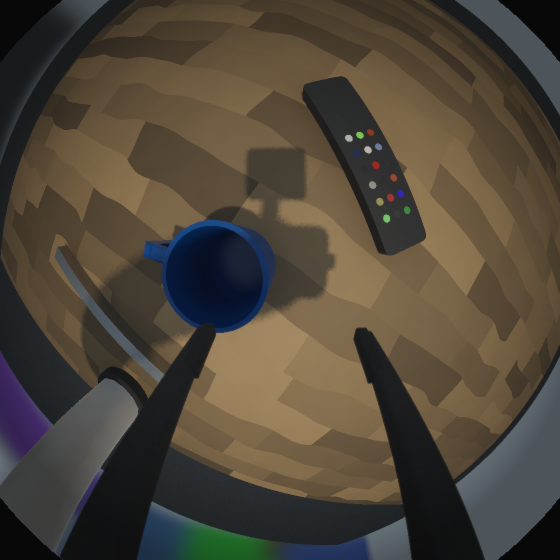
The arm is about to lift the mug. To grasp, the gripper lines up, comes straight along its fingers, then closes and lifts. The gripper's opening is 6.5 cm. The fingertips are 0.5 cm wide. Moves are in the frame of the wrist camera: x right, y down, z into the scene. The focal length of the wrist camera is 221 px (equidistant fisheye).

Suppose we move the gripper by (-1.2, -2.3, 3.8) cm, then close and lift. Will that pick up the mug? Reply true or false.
true
